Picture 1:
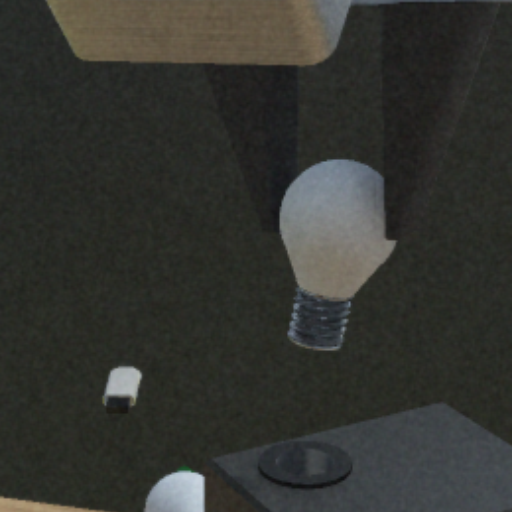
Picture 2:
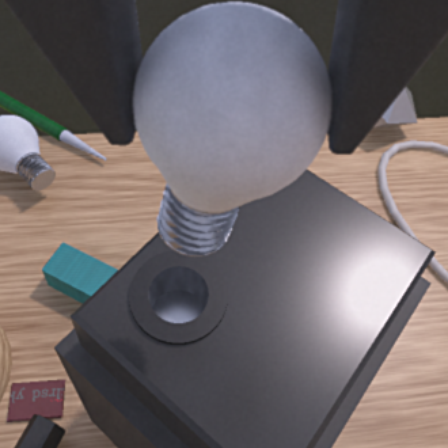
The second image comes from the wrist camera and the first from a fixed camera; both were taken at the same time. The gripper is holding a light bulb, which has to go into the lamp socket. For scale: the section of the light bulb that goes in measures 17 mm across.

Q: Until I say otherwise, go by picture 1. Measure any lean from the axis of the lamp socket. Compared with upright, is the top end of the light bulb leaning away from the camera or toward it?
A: away
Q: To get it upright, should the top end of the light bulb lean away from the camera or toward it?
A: toward
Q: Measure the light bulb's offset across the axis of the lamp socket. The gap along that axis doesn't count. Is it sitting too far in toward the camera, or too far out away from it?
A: Too far in toward the camera
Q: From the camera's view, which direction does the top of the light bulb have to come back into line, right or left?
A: Left
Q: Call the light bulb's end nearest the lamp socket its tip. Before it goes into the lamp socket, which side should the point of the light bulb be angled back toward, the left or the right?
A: It should be angled back toward the right.
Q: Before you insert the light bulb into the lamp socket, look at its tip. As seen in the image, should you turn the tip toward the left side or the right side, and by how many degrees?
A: The right side, 10 degrees
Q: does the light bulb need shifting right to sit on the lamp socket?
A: no
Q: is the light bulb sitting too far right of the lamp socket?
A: yes
